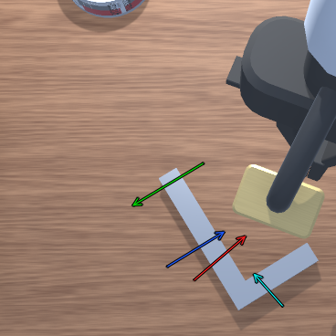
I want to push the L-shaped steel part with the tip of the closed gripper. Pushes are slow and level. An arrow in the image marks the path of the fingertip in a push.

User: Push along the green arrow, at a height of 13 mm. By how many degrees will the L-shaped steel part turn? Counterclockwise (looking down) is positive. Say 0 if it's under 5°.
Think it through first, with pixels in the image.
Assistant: The push goes from [203, 163] to [133, 205].
In the image, it goes mostly left.
The center of mass is at [230, 249].
The push's line passes above the center of mass.
Pushing left, above the center of mass, turns it counterclockwise.
Answer: 30
